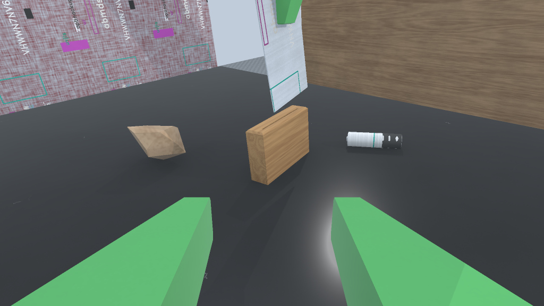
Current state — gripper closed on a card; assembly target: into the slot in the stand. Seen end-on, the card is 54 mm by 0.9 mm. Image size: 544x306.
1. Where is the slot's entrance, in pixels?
(280, 117)

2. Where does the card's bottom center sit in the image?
(291, 99)

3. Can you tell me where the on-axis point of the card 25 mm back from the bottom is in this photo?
(288, 70)

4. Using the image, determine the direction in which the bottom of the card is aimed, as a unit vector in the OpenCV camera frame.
[0.15, 0.84, 0.52]

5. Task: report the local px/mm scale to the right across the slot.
1.2

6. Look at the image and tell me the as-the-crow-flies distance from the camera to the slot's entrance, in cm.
27.9 cm

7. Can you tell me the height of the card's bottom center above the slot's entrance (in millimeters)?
15

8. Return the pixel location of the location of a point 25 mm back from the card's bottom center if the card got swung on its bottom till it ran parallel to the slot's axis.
(290, 69)

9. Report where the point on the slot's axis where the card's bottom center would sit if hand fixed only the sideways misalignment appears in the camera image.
(279, 101)

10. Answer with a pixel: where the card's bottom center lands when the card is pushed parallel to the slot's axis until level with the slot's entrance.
(292, 115)

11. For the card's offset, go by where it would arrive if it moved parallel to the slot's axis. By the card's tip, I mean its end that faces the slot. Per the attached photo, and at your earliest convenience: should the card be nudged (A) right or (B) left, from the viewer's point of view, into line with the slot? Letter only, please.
B

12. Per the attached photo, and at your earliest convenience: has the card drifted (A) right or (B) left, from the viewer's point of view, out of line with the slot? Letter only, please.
A

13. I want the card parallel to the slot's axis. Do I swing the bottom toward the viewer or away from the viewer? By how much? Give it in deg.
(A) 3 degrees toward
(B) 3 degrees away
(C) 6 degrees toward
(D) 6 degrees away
C

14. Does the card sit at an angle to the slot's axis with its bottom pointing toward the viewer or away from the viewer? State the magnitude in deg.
6 degrees away

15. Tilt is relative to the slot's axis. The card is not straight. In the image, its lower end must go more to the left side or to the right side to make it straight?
left

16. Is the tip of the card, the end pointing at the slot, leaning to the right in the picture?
Yes

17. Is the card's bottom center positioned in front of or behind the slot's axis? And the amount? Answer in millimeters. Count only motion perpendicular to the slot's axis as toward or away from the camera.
Can't tell exactly from this view: probably between 1 mm in front and 10 mm behind. A closer look or another angle would help.
